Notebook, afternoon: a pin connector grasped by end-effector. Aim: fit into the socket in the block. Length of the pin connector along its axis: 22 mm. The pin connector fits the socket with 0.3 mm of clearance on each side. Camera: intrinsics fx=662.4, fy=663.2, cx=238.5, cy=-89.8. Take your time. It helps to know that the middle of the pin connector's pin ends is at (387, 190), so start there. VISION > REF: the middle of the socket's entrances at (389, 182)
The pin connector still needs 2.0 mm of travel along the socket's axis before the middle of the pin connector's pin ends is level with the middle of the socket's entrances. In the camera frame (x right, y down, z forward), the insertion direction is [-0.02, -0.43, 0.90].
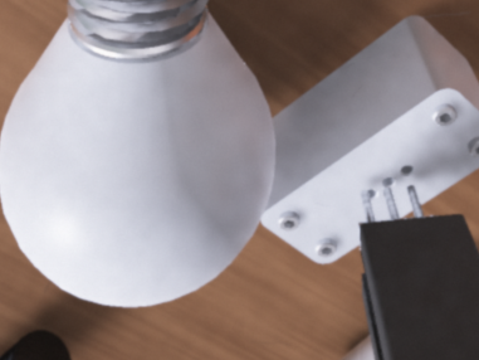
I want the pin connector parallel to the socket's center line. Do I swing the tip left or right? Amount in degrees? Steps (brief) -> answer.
Tip at (387, 190)
10 mm back along its center line: (398, 230)
If it were straight, that would be at (398, 230)
The difference has a component of 0.0 px right
At about 4.93 px/mm, that's 0.0 / 4.93 = 0.0 mm
Its tail end leans asin(0.0 / 10) = 0° that way
Answer: 0 deg
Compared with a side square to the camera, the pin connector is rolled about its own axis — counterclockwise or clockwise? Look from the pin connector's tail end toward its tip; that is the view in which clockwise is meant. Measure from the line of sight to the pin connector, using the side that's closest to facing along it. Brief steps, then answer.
Across its tip, its midline runs from (360, 193) to (415, 188)
Square to the camera, that would run from (360, 196) to (414, 184)
So it's rolled about 10° clockwise
Answer: Clockwise
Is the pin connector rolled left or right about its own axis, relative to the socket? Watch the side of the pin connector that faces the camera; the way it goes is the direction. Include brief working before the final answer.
Across its tip, its midline runs from (360, 193) to (415, 188)
Matched to the socket, that would run from (366, 204) to (409, 176)
So it's rolled about 38° right
Answer: Right
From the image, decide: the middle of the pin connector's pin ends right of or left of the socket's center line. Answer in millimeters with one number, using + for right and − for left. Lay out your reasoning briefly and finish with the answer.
Tip at (387, 190), socket at (389, 182)
Gap along the axis ≈ 2.0 mm
Pushed straight in, it lands at (385, 183)
Its miss has a component of 3.5 px left
Scale that way ≈ 4.57 px/mm
Offset = 3.5 / 4.57 = 0.8 mm
Answer: -0.8
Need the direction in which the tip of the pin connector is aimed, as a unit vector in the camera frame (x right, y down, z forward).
[-0.02, -0.43, 0.90]
